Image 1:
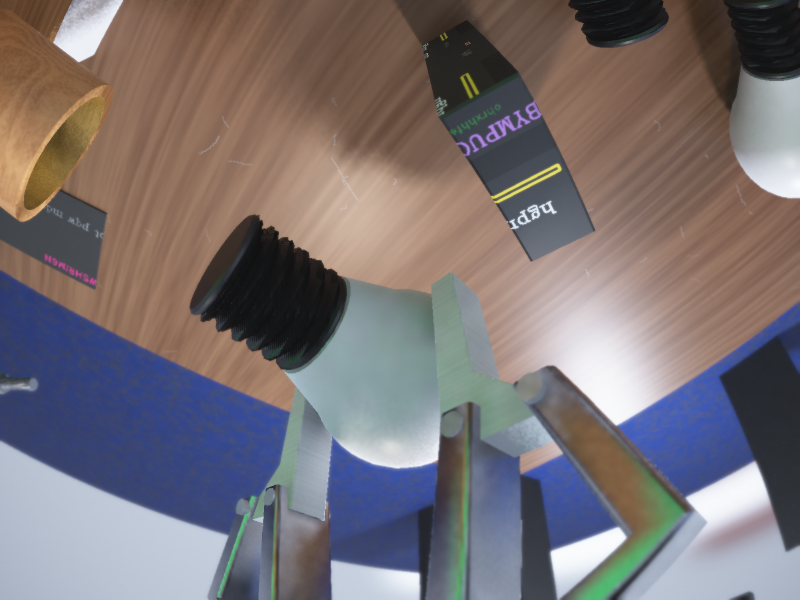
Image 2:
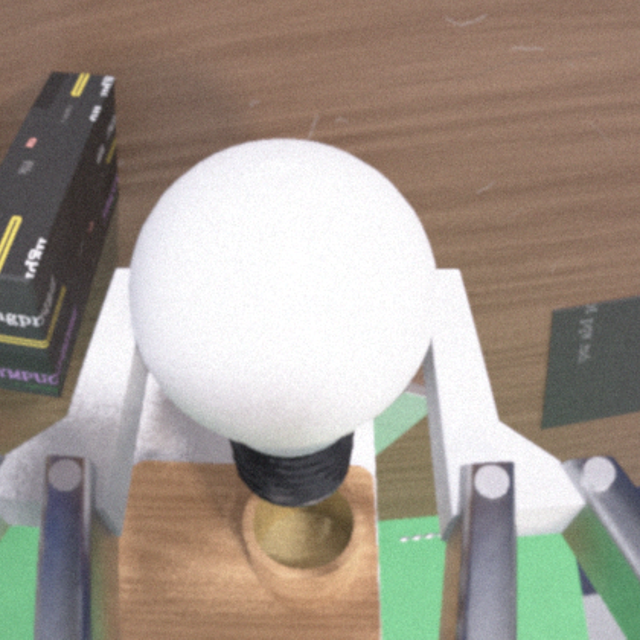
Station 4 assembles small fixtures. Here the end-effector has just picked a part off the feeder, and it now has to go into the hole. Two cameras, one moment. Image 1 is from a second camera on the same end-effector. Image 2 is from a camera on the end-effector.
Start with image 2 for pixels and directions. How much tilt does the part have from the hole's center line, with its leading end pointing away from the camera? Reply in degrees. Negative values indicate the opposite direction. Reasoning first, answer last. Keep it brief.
Leading end at (293, 457)
50 mm back along its center line: (284, 315)
If it were straight, that would be at (284, 315)
The difference has a component of 0.0 px farther from the camera
At about 4.88 px/mm, that's 0.0 / 4.88 = 0.0 mm
Its back end leans asin(0.0 / 50) = 0° that way
=> 0

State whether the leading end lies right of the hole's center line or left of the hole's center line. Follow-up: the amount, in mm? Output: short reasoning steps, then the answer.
Leading end at (293, 457), hole at (303, 522)
Gap along the axis ≈ 41.5 mm
Pushed straight in, it lands at (298, 524)
Its miss has a component of 4.8 px left
Scale that way ≈ 3.72 px/mm
Offset = 4.8 / 3.72 = 1.3 mm
=> Left, 1.3 mm
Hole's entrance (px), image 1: (64, 153)
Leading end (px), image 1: (219, 261)
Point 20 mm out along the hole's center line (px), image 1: (136, 206)
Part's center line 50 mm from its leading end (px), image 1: (386, 369)
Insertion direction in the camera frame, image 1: [-0.69, -0.52, -0.50]
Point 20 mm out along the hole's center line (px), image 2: (301, 493)
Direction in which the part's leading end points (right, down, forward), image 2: [0.00, 0.72, 0.70]
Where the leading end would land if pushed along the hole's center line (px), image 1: (64, 150)
